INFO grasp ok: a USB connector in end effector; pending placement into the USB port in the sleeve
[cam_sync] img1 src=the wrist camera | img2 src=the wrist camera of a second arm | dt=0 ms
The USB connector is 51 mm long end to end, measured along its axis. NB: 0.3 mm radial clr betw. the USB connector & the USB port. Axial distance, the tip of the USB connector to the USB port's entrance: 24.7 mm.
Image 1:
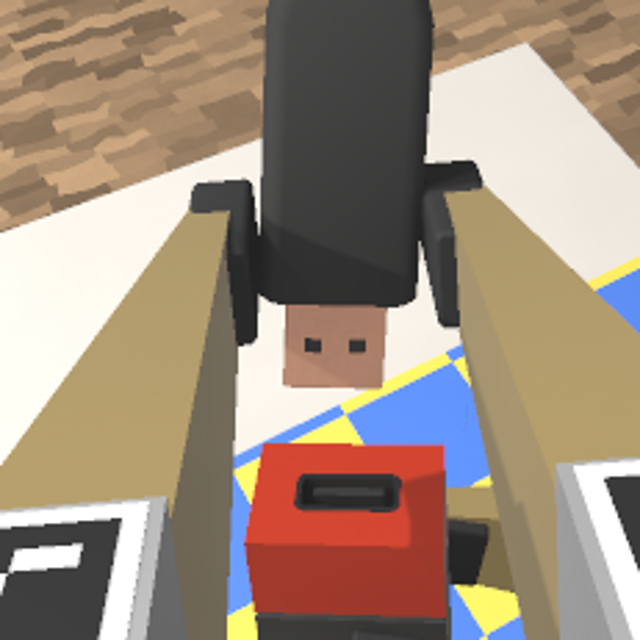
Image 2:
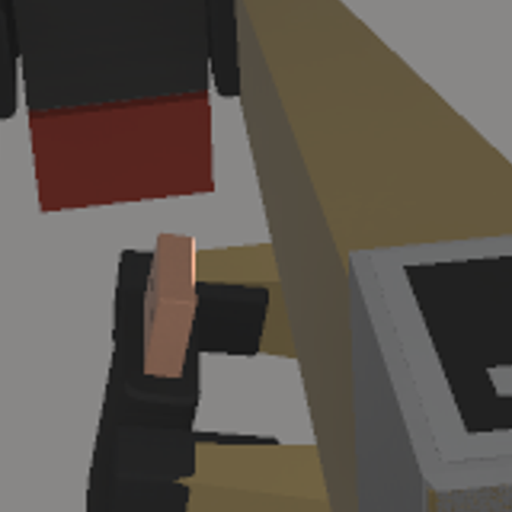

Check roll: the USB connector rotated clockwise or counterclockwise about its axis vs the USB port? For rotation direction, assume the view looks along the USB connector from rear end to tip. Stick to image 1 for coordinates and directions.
Counterclockwise
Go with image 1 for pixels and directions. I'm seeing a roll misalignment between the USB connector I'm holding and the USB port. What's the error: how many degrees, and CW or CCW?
7° CCW
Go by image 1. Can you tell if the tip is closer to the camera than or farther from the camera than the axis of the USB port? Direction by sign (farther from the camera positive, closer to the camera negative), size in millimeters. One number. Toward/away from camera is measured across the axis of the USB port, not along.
-5.8
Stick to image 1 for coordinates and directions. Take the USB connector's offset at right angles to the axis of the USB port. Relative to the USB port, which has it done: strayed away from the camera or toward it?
toward
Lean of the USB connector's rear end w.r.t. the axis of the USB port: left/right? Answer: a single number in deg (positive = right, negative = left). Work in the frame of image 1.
7
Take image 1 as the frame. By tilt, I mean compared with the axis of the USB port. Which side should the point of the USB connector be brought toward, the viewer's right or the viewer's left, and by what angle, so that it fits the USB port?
The viewer's right, 7°
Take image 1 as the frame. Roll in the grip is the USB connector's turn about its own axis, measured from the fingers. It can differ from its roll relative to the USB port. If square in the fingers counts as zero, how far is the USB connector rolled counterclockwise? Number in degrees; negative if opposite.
1
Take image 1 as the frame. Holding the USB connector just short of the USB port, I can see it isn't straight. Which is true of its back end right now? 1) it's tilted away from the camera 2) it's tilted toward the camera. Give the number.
1
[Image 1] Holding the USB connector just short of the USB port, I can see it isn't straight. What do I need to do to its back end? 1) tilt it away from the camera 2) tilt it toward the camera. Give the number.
2
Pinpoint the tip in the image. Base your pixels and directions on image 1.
[332, 379]
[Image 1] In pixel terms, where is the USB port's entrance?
[348, 492]
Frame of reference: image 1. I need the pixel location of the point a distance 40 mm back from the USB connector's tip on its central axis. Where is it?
[347, 62]
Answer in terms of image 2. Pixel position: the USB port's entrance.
[114, 118]
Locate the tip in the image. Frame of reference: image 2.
[177, 266]
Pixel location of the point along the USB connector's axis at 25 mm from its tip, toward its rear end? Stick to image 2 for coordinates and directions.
[145, 417]
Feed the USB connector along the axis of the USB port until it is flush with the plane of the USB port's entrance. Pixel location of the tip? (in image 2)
[167, 113]
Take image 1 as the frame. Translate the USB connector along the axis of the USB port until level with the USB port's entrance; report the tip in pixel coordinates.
[345, 526]
